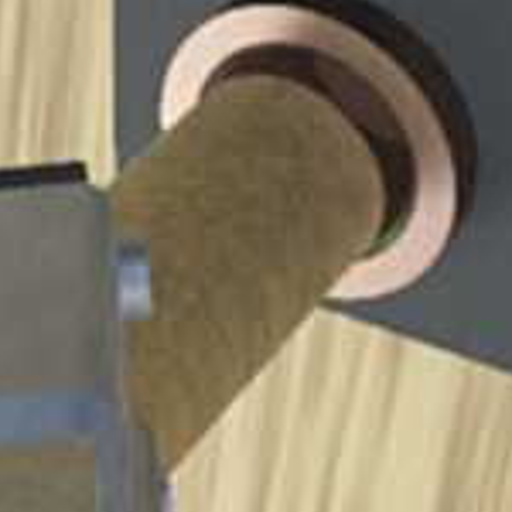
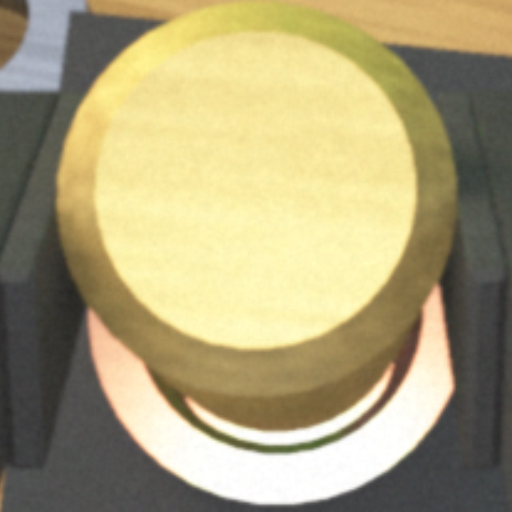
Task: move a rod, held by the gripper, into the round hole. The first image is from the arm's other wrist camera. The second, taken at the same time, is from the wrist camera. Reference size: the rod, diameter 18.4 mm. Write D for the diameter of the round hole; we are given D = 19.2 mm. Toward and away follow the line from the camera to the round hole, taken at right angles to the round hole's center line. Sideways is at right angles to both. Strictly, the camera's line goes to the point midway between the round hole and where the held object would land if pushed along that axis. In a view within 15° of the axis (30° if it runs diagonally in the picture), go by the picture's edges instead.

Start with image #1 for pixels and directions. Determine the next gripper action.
It's lined up and straight, so push it straight in.
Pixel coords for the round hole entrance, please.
(302, 154)
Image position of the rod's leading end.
(293, 163)
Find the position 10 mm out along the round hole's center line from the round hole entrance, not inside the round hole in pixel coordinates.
(246, 210)
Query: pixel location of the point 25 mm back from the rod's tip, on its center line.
(142, 317)
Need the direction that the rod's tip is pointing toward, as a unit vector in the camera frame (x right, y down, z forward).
[0.55, -0.36, 0.75]
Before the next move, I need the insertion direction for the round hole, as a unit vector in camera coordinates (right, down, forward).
[0.55, -0.36, 0.75]
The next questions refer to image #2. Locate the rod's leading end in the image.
(278, 303)
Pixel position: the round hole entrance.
(278, 307)
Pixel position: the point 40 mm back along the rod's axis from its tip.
(261, 219)
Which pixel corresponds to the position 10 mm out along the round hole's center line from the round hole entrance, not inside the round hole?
(276, 291)
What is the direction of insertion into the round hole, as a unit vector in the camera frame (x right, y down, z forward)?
[-0.01, 0.24, 0.97]
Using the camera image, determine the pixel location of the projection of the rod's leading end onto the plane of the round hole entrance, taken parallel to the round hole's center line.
(278, 306)
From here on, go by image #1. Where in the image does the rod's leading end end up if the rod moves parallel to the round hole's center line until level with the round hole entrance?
(302, 154)
